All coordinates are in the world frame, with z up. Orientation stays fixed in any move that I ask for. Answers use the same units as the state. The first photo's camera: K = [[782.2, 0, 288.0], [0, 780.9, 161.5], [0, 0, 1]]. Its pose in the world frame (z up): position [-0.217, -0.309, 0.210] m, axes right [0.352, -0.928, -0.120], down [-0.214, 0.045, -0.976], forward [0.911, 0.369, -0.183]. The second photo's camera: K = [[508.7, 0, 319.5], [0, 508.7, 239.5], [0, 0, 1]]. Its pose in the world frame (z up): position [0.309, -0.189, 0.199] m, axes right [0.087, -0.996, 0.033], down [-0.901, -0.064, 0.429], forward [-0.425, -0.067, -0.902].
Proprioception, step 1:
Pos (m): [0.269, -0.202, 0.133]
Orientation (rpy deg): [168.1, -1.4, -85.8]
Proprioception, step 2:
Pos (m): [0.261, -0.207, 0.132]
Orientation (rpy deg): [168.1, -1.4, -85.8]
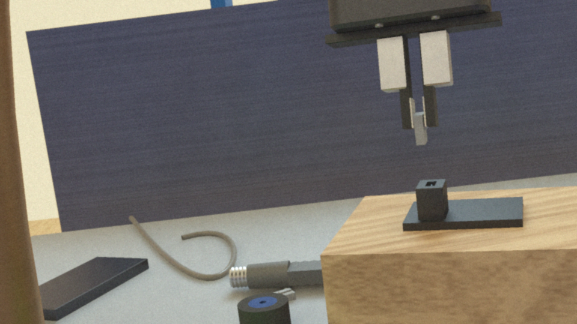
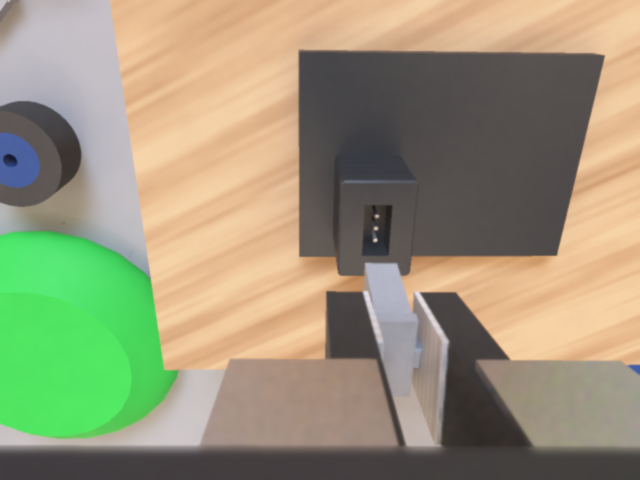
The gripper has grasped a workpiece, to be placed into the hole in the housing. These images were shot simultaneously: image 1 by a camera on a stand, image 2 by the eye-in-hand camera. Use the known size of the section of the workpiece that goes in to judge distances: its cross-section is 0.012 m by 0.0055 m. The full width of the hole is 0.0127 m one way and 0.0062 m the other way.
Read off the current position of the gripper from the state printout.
[0.261, -0.207, 0.132]
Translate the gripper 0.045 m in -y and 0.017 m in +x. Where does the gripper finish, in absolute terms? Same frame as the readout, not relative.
[0.278, -0.252, 0.132]
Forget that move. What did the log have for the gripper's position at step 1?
[0.269, -0.202, 0.133]
